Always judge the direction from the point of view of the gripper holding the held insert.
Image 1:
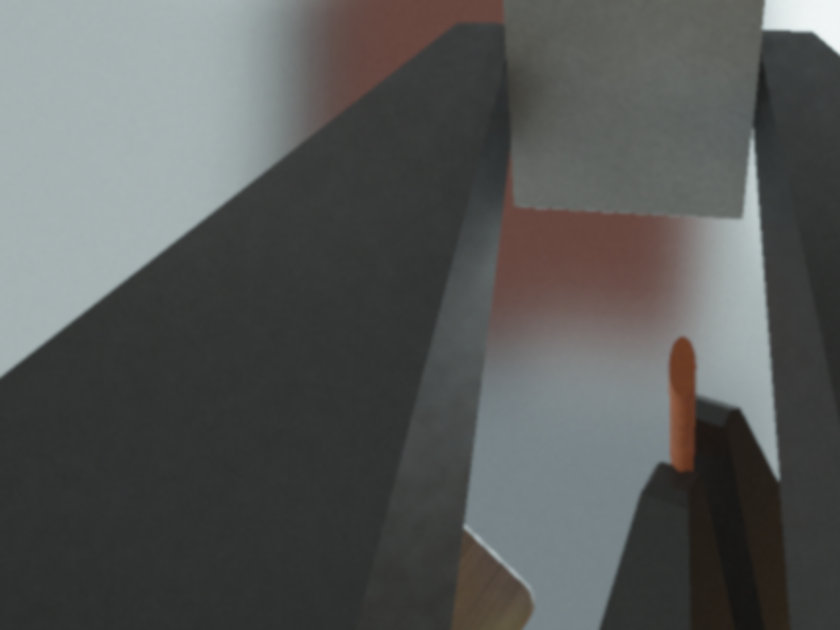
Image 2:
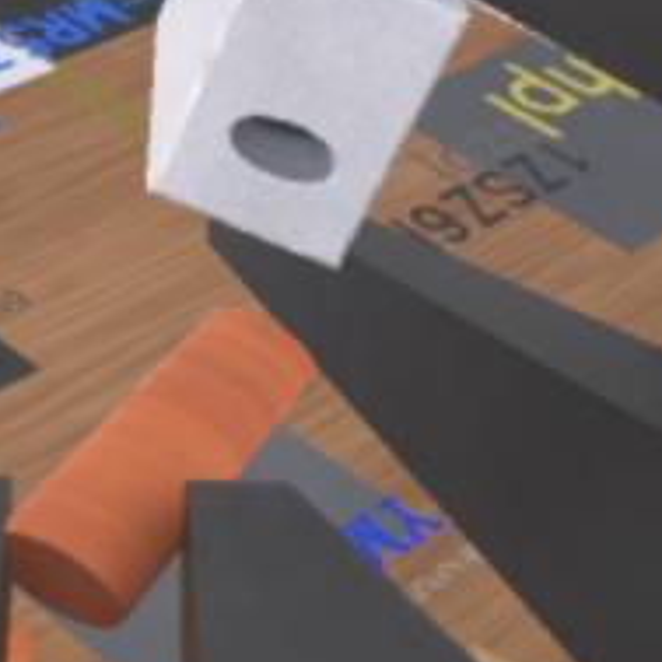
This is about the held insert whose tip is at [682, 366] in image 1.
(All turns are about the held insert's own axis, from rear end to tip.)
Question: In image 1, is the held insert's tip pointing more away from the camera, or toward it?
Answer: toward

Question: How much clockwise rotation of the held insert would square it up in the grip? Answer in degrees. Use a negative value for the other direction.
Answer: -24
